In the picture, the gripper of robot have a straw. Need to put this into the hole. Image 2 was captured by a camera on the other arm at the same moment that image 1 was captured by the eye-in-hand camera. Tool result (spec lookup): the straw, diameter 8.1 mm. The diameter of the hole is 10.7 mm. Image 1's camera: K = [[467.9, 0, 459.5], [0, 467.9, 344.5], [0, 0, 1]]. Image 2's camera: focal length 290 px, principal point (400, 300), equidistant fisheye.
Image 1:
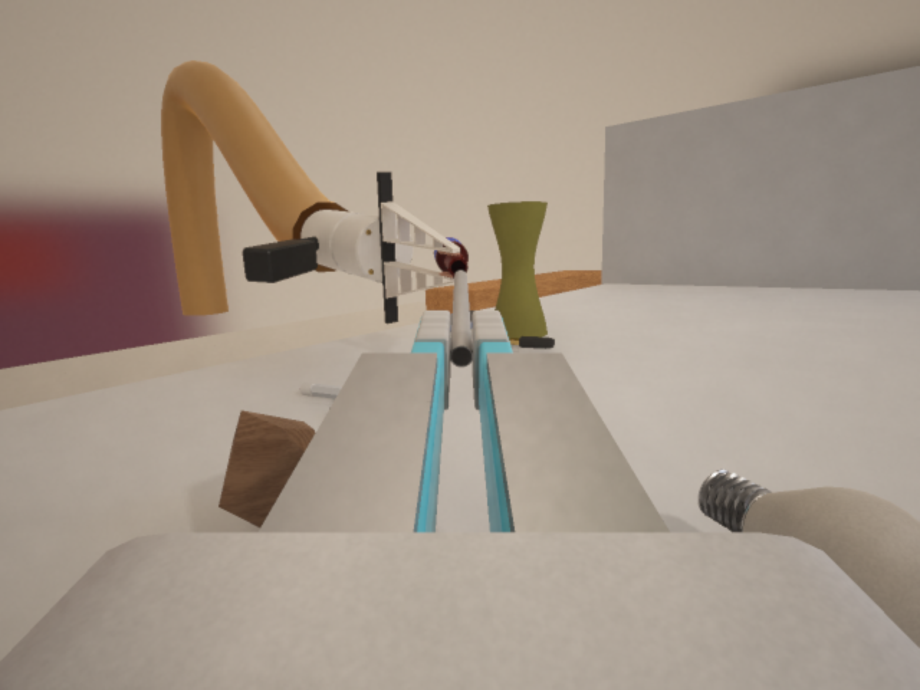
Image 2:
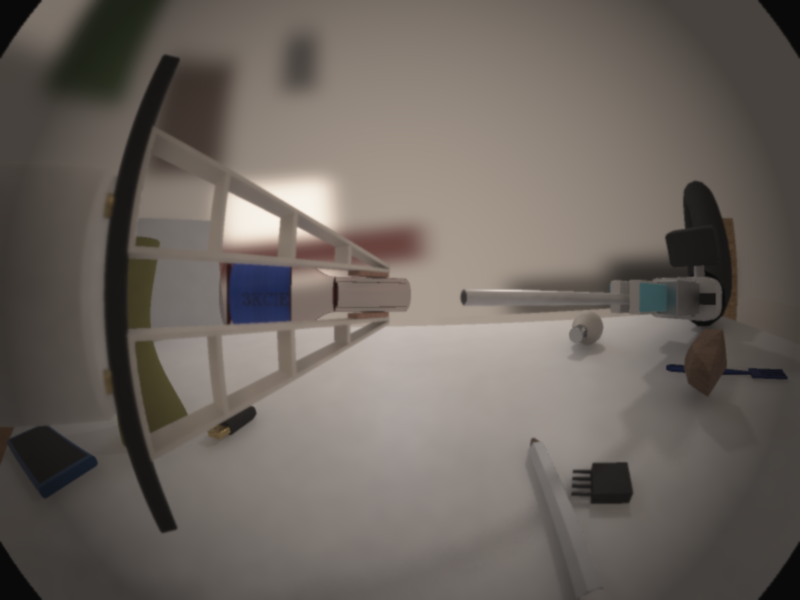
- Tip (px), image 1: (460, 276)
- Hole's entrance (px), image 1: (458, 267)
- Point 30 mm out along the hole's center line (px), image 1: (463, 275)
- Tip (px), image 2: (463, 297)
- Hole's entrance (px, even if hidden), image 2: (405, 295)
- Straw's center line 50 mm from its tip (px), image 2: (542, 298)
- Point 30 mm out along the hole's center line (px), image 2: (463, 295)
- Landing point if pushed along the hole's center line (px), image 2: (406, 296)
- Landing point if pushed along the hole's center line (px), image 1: (456, 268)

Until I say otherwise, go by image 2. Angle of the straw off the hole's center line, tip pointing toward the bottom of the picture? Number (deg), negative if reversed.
0

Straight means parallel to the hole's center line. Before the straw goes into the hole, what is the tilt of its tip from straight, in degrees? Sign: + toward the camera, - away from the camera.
-6°
